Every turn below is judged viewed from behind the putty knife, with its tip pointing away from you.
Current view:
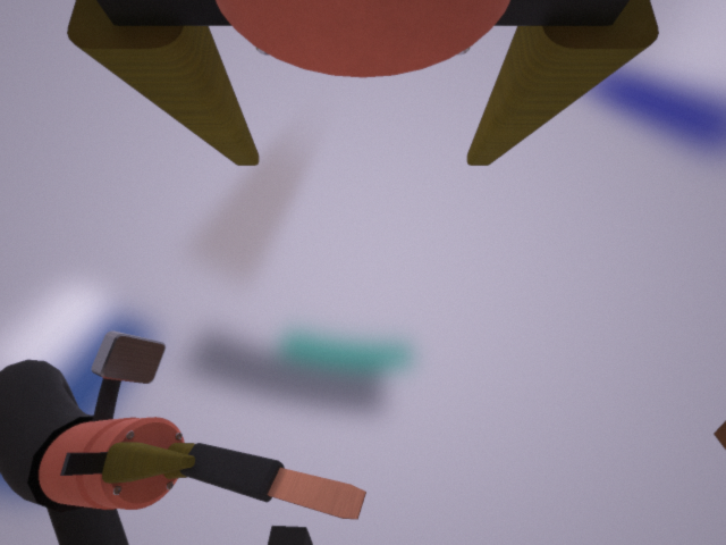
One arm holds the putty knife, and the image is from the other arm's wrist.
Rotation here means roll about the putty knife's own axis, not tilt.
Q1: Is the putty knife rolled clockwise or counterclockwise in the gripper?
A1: counterclockwise
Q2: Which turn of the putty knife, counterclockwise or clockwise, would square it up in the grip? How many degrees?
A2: clockwise, 27 degrees
